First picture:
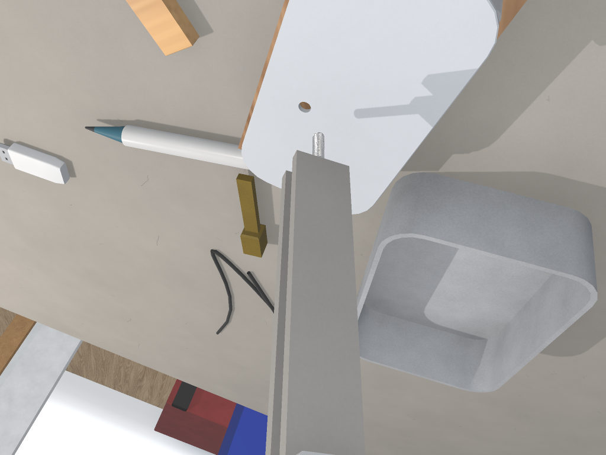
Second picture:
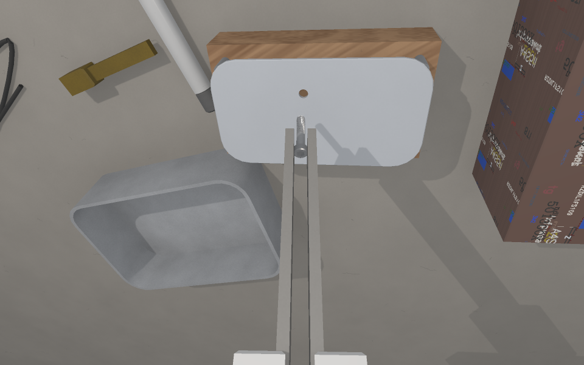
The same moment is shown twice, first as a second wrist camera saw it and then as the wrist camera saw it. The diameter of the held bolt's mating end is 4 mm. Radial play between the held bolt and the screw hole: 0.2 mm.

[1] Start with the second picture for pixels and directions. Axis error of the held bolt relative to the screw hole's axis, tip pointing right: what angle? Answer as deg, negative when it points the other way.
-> -8
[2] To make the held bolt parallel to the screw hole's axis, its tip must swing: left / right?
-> right
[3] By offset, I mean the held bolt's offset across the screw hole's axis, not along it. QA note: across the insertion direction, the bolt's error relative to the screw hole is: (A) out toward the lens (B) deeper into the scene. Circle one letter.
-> B
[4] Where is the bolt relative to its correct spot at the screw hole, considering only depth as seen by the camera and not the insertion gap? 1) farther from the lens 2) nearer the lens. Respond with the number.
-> 1
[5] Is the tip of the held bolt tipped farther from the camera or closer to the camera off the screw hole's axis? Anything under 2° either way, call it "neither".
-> closer
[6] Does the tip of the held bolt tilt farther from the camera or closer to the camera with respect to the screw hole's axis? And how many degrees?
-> closer, 12°
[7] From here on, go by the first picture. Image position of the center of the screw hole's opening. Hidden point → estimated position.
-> x=304, y=107
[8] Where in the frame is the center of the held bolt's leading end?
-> x=318, y=136
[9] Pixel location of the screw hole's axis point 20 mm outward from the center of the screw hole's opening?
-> x=287, y=145
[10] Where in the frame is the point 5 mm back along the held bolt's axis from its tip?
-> x=318, y=146
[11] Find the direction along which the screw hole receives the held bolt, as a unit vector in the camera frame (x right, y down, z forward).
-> [0.28, -0.76, 0.59]
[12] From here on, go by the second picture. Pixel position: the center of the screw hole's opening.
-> x=303, y=93
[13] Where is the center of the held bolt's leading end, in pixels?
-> x=300, y=118
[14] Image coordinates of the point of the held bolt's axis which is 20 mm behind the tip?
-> x=300, y=149
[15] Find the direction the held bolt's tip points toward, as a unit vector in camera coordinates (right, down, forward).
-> [0.02, -0.78, 0.62]
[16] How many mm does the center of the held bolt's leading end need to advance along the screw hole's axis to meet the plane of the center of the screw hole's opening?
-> 9.5 mm
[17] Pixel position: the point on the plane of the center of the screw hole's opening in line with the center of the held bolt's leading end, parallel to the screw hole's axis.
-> x=302, y=109
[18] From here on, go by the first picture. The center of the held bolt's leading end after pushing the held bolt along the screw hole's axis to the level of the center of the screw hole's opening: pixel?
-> x=325, y=118
